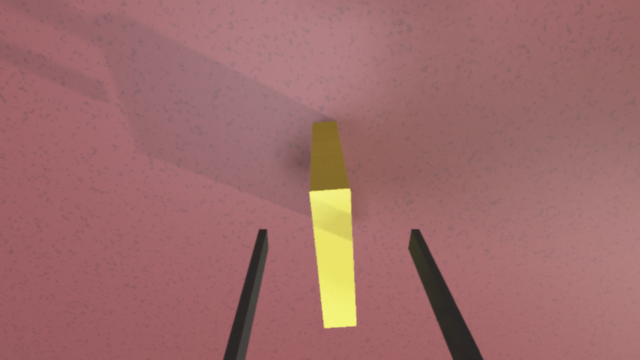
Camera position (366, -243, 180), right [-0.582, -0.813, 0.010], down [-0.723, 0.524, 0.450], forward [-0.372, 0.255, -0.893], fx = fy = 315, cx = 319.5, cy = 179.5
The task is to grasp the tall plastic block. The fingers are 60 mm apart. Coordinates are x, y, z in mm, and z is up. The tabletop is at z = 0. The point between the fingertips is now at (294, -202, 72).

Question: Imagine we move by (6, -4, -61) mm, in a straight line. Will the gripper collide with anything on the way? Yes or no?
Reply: No

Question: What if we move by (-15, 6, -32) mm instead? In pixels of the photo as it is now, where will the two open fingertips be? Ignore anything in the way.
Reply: (286, 225) and (398, 225)

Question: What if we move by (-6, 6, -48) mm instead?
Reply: (278, 197) and (383, 198)

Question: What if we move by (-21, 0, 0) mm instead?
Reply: (298, 269) and (432, 269)

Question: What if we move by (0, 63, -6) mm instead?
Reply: (171, 292) and (293, 292)
